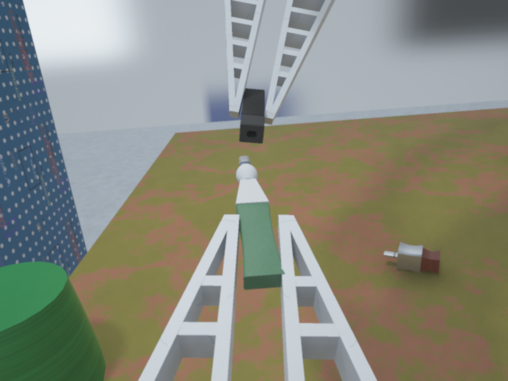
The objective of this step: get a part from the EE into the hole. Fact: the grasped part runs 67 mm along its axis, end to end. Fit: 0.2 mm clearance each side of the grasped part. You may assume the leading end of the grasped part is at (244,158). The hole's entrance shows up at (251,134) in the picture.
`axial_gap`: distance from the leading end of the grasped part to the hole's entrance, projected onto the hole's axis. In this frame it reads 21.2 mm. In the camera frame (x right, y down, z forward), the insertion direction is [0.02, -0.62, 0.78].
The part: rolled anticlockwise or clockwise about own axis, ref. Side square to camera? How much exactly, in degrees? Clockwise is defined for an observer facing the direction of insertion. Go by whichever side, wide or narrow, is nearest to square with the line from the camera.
Unclear from this view: somewhere between 22.0 degrees clockwise and 7.0 degrees anticlockwise. A closer look or another angle would help.
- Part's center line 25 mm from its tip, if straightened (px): (240,199)
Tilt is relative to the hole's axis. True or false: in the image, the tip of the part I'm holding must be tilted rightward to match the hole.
True
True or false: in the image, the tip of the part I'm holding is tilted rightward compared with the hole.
False
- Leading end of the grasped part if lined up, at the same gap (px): (250,161)
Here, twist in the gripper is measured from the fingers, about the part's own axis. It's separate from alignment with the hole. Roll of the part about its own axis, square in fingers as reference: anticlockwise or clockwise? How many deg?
Can't tell exactly from this view: somewhere between 15.0 degrees clockwise and 14.0 degrees anticlockwise. I'd look again from closer, or from another side.
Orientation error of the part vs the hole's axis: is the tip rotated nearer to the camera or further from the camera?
Further
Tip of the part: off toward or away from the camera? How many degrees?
Away, 7.4°
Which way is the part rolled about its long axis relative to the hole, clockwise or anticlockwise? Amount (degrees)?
Hard to tell from this view: probably between 1.0 degrees anticlockwise and 30.0 degrees anticlockwise. A closer look or another angle would help.
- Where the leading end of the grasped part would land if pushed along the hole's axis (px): (246,131)
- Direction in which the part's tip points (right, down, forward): [-0.10, -0.52, 0.85]
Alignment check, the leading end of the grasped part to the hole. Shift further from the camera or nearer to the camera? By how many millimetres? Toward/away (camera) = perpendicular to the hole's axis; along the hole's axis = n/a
Further, 1.0 mm
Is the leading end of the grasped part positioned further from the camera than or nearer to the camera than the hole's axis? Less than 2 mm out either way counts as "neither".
neither
